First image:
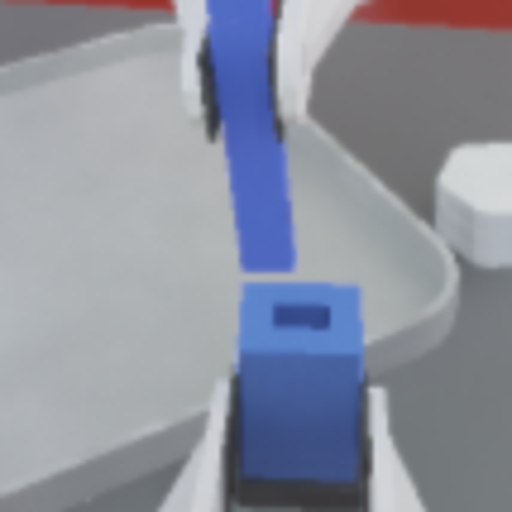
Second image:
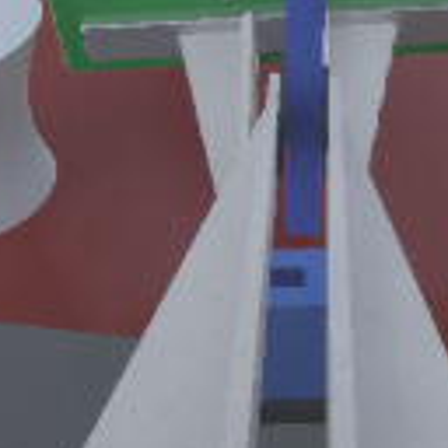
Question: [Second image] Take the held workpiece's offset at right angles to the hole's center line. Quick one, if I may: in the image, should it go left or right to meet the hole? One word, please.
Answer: left

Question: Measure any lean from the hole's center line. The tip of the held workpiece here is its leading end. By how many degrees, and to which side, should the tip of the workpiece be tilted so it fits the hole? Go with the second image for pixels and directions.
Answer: 5° to the right

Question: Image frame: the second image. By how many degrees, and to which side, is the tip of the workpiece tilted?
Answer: 5° to the left

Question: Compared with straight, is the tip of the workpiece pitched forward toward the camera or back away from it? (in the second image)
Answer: The tip is pitched back away from the camera.

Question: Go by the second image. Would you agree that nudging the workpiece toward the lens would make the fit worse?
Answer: No

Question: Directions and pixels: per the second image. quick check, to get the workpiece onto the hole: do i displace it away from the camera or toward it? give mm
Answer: toward the camera, 2 mm
